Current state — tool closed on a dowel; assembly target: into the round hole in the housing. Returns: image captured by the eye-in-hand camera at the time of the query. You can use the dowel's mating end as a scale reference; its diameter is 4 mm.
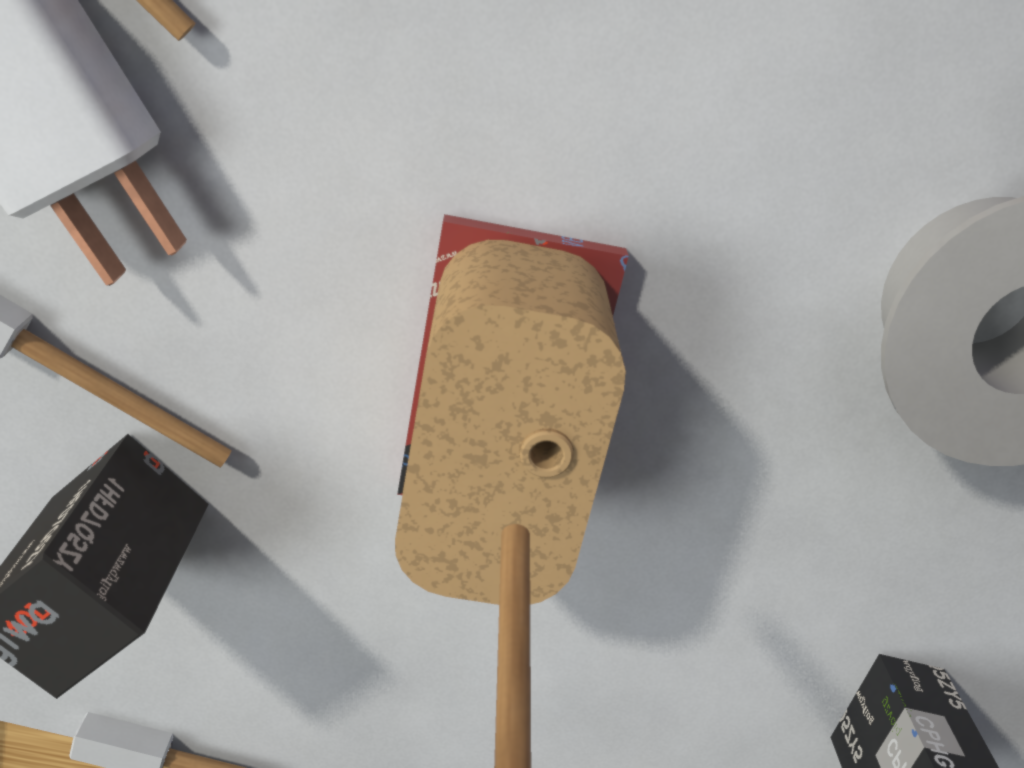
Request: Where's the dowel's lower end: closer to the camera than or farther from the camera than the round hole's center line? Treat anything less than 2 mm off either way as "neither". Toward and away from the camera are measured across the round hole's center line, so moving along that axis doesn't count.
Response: neither
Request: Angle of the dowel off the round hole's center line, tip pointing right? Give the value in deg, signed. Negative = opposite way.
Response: 1
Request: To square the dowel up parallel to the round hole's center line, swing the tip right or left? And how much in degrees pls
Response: 1° left
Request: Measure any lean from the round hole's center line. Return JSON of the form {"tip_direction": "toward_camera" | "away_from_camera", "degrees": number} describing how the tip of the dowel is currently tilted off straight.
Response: {"tip_direction": "toward_camera", "degrees": 7}
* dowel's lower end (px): (515, 534)
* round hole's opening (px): (546, 455)
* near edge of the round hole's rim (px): (546, 441)
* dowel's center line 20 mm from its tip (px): (514, 645)
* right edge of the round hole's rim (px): (562, 455)
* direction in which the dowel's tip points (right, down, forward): [0.01, -0.55, 0.84]
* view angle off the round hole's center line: 31°
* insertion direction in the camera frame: [0.00, -0.45, 0.89]
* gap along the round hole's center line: 20.2 mm
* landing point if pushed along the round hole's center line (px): (515, 459)
